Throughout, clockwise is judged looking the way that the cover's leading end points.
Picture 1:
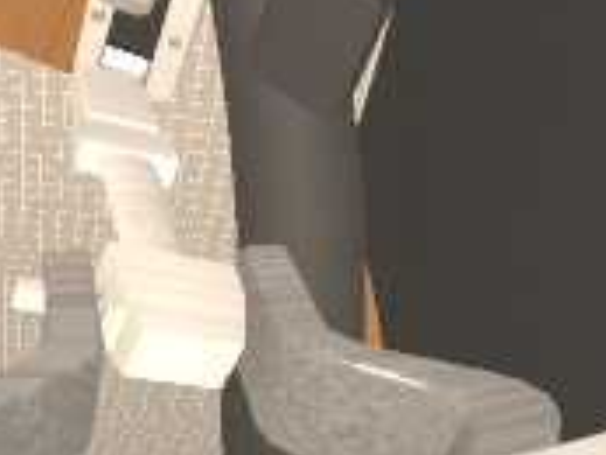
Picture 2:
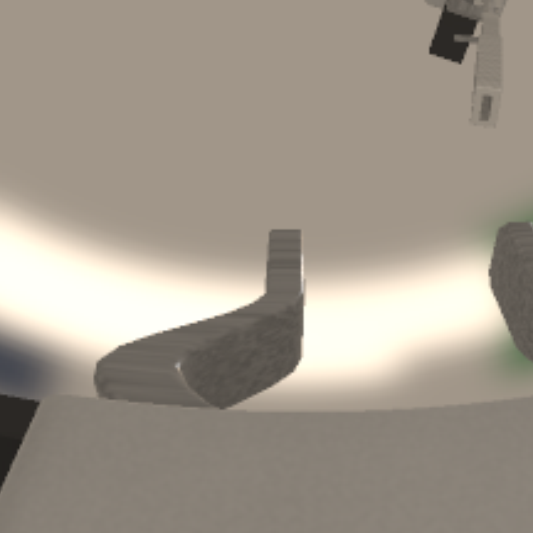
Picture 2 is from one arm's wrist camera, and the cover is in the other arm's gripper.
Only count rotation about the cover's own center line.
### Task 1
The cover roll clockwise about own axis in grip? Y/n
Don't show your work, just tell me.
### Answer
Yes
